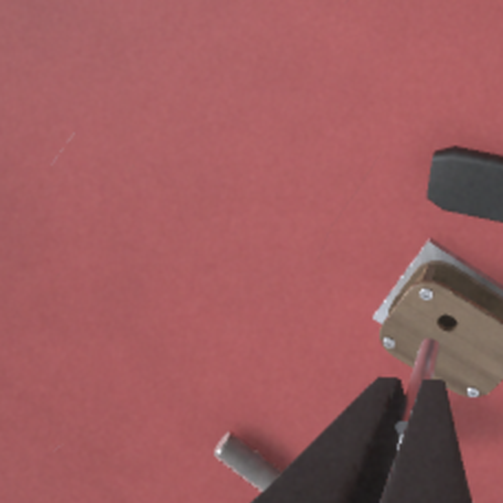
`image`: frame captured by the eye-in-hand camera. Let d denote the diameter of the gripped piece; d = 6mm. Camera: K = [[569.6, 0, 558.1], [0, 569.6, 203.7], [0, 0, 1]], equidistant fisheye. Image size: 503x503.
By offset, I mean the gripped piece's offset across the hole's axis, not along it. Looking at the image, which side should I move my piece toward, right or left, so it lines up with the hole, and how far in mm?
Right, 2.9 mm
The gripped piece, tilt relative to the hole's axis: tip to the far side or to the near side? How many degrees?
0°
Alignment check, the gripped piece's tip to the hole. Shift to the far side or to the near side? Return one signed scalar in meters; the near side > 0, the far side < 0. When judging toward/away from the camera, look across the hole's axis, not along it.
-0.0055
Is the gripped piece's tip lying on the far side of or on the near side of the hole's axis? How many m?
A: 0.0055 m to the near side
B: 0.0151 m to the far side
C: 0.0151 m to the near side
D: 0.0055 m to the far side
A
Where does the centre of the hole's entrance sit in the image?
(447, 323)
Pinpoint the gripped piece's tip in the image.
(430, 346)
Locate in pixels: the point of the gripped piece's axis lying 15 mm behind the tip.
(421, 379)
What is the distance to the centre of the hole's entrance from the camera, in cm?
19.2 cm
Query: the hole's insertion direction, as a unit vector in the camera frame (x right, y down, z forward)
[0.00, -0.41, 0.91]
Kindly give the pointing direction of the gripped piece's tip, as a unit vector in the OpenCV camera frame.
[0.00, -0.41, 0.91]
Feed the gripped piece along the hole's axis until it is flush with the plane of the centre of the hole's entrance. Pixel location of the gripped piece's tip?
(442, 308)
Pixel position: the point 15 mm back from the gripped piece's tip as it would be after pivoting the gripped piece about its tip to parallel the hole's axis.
(421, 379)
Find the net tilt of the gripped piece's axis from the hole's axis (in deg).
0
